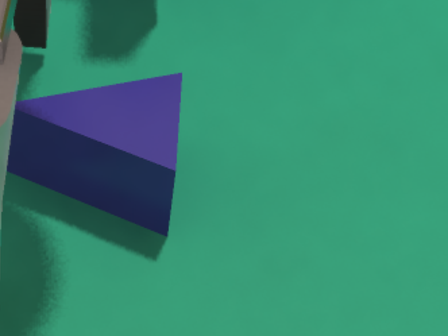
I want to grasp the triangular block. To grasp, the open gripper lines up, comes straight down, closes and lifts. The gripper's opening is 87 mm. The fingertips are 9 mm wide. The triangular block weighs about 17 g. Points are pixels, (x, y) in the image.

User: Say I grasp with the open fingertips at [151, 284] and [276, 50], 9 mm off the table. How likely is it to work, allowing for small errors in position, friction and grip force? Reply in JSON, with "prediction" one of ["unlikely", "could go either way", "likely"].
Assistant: {"prediction": "could go either way"}
